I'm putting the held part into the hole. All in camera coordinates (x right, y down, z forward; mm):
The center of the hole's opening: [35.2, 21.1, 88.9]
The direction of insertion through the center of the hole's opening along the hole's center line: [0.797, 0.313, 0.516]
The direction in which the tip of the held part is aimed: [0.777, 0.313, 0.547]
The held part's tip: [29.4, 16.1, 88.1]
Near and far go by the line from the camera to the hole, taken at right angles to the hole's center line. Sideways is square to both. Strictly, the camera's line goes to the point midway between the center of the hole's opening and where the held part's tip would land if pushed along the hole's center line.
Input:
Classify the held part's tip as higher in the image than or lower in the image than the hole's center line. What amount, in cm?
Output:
0.28 cm higher
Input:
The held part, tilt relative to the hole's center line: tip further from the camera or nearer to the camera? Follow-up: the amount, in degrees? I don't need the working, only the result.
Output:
2° further
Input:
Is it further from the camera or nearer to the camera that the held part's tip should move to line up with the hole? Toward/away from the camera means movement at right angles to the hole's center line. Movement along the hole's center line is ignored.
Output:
nearer
